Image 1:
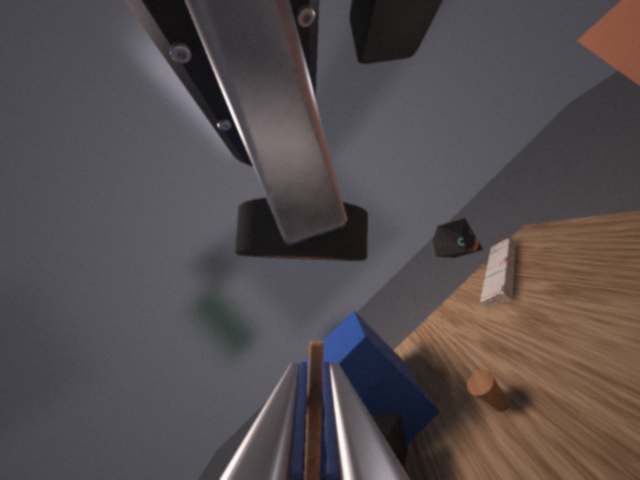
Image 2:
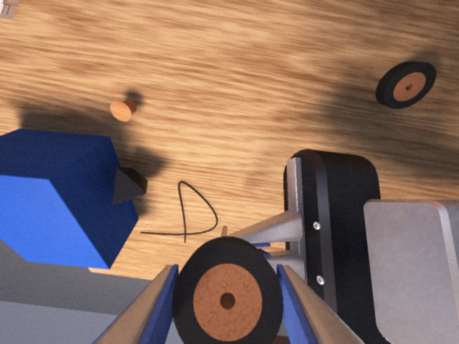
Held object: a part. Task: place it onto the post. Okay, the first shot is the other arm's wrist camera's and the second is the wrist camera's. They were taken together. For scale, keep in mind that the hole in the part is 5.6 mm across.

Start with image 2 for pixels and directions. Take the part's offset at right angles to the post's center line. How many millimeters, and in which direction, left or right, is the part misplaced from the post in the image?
3.5 mm, right
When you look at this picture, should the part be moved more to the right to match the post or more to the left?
left
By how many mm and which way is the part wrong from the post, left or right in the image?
3.5 mm right
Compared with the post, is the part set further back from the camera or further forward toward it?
Further back
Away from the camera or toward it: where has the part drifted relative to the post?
Away from it
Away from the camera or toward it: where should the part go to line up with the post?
Toward it
